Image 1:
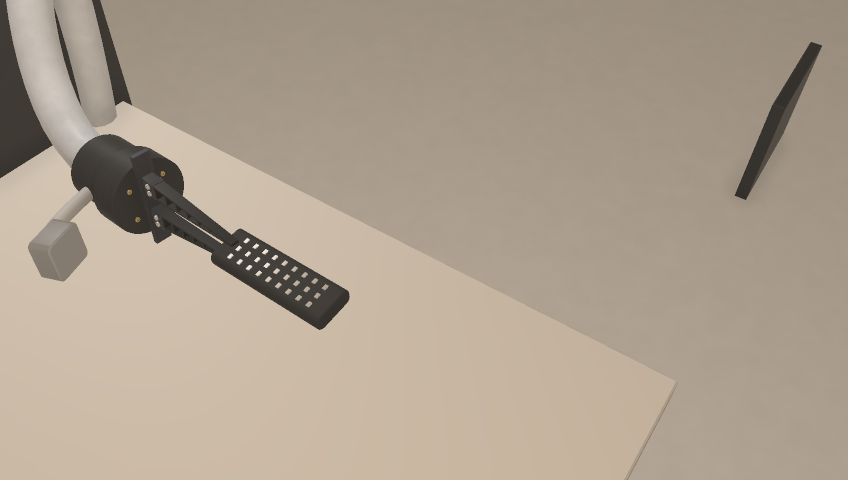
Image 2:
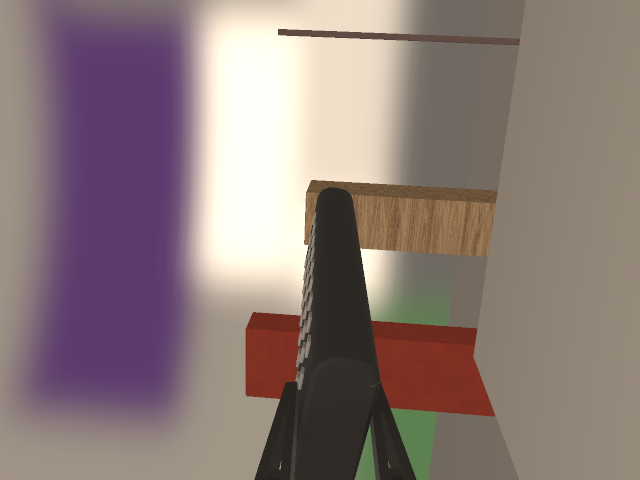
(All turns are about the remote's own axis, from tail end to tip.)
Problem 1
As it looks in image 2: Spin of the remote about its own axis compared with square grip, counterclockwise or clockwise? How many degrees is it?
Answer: Clockwise, 11.9 degrees
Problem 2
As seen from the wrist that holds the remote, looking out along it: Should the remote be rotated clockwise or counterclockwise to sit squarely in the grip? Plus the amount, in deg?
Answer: Counterclockwise, 11.9 degrees
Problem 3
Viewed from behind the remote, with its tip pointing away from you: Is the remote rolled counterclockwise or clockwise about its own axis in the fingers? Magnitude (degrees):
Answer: Clockwise, 11.9 degrees
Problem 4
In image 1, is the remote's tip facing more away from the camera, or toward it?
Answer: Toward
